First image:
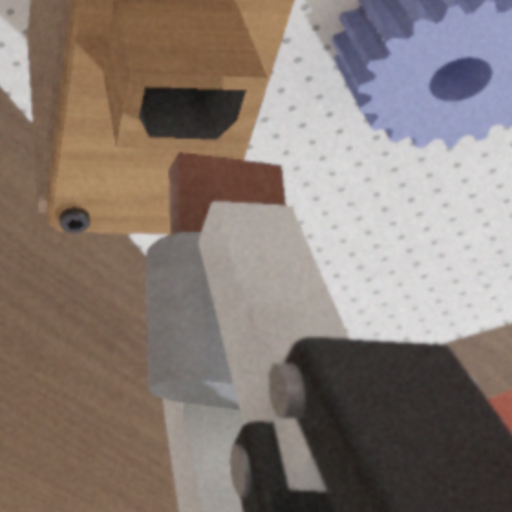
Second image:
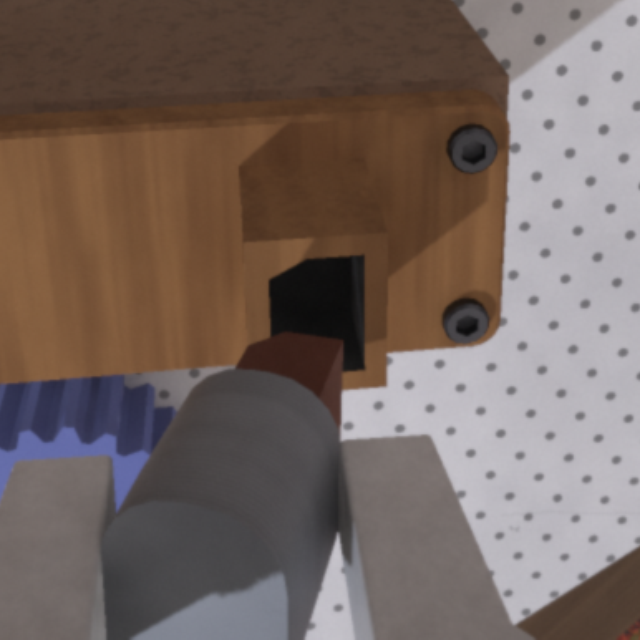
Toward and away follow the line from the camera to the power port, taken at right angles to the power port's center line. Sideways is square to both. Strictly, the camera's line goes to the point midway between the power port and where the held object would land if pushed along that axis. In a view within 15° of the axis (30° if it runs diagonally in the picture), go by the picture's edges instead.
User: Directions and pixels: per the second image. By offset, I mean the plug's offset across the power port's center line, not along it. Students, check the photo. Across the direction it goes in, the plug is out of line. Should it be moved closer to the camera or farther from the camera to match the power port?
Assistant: Closer
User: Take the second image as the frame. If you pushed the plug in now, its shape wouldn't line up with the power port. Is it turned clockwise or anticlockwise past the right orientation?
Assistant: It's turned clockwise past it.
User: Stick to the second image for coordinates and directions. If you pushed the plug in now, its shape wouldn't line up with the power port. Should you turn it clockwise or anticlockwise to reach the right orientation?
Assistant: Turn it anticlockwise.
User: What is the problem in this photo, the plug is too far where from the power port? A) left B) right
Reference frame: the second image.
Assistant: A
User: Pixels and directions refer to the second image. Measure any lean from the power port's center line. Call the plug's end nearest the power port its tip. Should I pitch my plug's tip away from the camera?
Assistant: No.
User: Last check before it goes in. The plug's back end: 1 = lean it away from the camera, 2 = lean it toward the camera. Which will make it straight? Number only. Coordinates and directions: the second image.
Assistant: 1
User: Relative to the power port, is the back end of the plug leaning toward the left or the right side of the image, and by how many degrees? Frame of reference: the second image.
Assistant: Toward the left side, 19 degrees
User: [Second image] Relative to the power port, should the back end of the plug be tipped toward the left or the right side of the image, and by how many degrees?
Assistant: Toward the right side, 19 degrees
